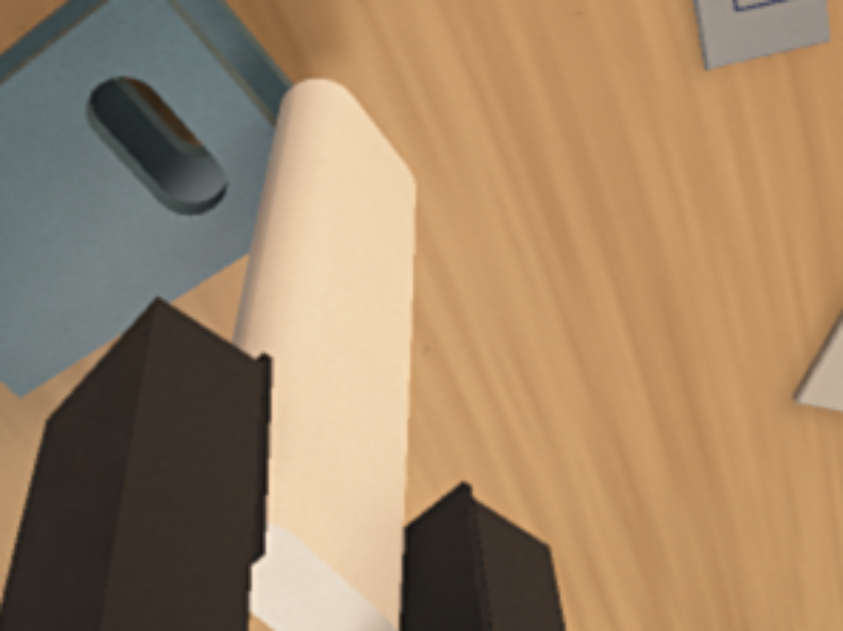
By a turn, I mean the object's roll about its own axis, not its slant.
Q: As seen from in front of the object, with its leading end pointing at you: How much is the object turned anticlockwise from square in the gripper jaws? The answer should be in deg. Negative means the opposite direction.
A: +15
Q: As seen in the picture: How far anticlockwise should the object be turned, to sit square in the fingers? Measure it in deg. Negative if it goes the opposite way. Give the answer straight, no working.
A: +15
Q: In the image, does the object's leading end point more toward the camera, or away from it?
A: away
